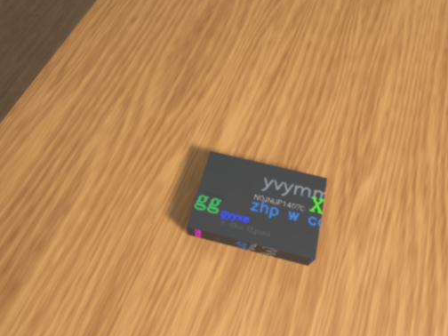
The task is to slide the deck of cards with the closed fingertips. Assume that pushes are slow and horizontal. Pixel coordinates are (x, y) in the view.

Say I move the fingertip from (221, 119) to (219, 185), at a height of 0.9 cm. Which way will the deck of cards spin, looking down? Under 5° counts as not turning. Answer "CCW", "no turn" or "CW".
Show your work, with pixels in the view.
In the view, it goes mostly down.
The center of mass is at (257, 206).
The push's line passes left of the center of mass.
Pushing down, left of the center of mass, turns it counterclockwise.
Answer: CCW
